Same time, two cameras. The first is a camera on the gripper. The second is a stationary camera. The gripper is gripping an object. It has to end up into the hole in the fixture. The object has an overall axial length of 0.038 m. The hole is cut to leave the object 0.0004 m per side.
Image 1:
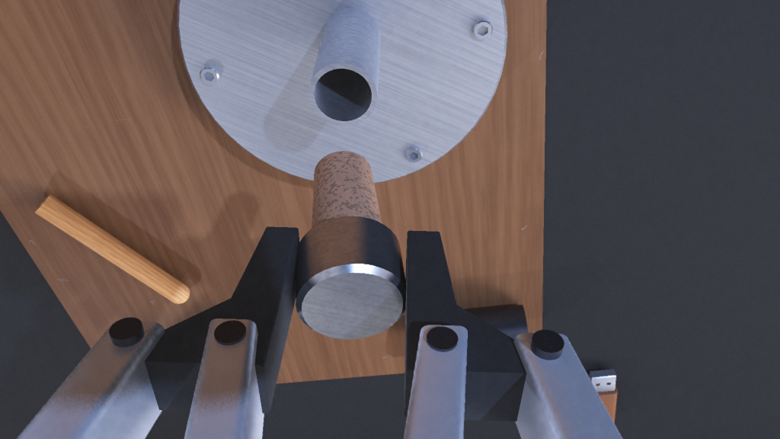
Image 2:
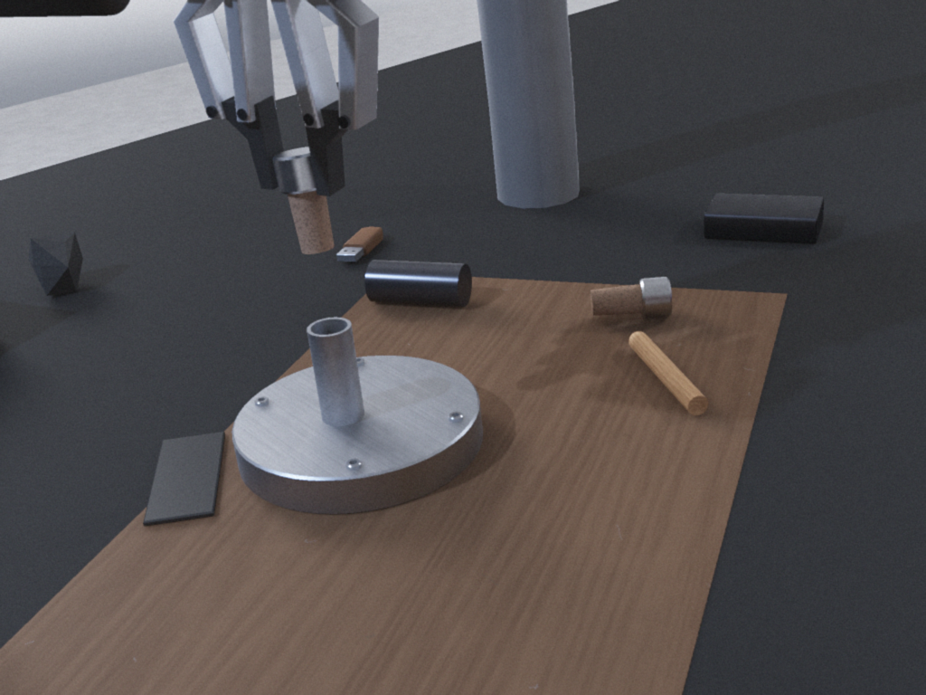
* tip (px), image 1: (342, 174)
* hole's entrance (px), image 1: (343, 95)
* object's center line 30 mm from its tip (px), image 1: (350, 273)
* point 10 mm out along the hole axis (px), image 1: (340, 114)
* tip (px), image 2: (318, 249)
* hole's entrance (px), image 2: (329, 326)
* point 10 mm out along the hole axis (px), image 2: (325, 303)
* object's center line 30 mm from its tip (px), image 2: (302, 173)
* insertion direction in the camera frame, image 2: [0.09, 0.90, 0.43]
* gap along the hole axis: 31 mm
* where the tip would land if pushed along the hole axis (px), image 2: (329, 322)
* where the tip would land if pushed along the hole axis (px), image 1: (351, 107)
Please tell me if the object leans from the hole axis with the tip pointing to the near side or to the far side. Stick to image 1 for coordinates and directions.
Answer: near side
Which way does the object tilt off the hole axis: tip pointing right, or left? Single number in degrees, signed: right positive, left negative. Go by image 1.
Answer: -7
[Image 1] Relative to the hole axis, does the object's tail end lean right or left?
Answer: right
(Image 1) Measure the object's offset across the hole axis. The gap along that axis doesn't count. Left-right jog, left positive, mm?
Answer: 3 mm
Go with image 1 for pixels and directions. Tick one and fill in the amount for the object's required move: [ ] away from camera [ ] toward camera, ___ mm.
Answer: Toward camera, 3 mm
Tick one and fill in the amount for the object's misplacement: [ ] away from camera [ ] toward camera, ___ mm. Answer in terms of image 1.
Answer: Away from camera, 3 mm
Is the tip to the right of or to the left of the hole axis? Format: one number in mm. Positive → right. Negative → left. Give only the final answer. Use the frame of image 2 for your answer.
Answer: 1
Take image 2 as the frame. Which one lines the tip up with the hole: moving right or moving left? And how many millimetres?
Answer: left, 1 mm
